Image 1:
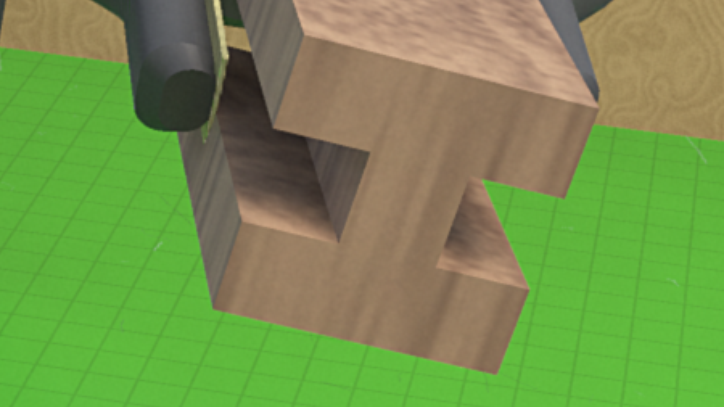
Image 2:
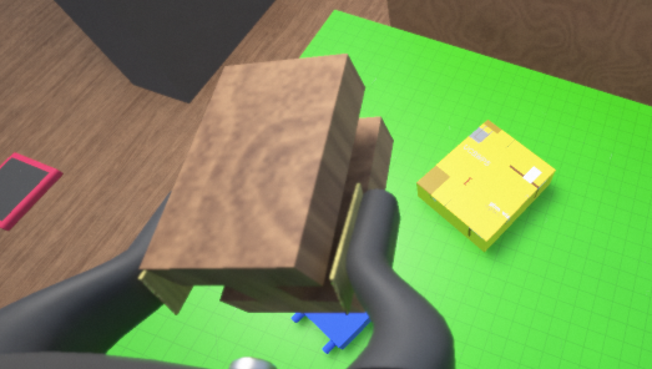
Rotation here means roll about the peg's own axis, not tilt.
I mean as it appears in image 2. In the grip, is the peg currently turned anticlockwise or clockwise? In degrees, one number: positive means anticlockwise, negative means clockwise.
9

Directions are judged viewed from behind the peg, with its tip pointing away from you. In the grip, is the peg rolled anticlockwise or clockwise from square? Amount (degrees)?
Anticlockwise, 9°

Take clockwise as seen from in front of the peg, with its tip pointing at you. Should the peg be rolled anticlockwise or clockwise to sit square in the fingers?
Anticlockwise

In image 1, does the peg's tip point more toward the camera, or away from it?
Toward
